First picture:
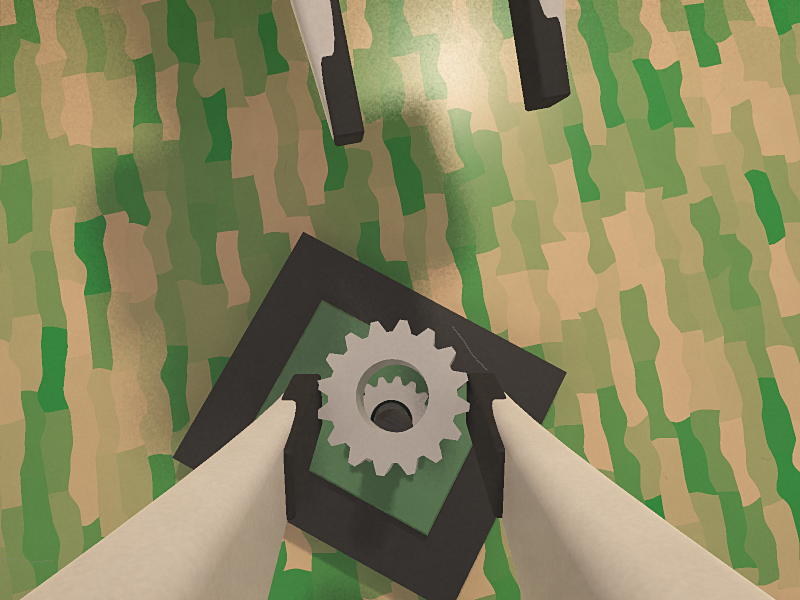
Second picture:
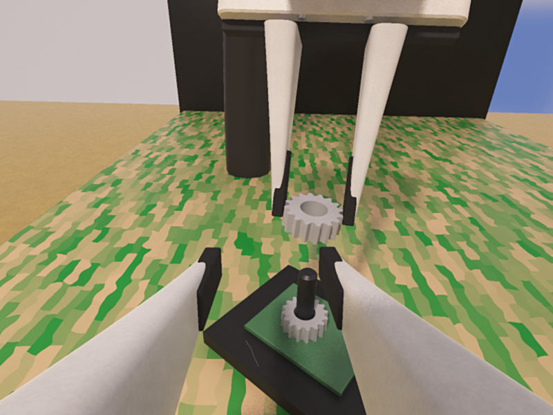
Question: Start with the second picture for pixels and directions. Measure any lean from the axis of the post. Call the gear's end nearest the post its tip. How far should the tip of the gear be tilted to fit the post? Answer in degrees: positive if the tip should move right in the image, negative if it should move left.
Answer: +5°
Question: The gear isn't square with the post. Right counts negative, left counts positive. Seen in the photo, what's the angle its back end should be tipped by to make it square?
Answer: 5°
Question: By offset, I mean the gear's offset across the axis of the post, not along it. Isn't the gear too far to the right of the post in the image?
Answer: No
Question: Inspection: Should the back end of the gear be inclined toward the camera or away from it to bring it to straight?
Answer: The back end should be inclined 5° away from the camera.
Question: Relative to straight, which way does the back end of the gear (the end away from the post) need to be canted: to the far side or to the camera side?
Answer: Far side
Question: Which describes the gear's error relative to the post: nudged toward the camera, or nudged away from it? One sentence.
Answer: It's nudged toward the camera.
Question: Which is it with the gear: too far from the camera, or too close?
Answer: Too close to the camera, 11.6 mm.
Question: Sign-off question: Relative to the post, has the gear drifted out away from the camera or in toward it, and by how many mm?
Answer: In toward the camera, 11.6 mm
